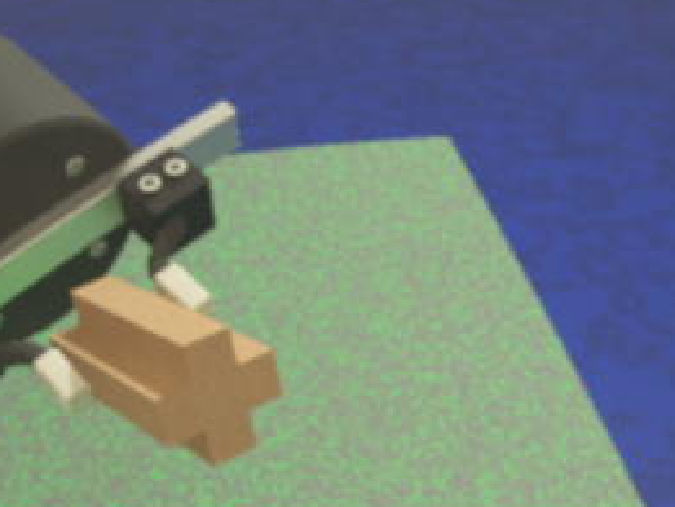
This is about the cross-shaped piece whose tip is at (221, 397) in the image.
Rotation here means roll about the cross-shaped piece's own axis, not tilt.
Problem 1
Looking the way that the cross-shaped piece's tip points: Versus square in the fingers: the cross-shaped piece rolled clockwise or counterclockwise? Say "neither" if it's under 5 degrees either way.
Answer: Counterclockwise
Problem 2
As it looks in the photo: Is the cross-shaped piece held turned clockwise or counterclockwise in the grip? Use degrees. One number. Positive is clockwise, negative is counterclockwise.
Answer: 13
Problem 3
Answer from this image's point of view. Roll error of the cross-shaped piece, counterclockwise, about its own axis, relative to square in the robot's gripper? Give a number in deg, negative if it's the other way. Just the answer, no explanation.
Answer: -13
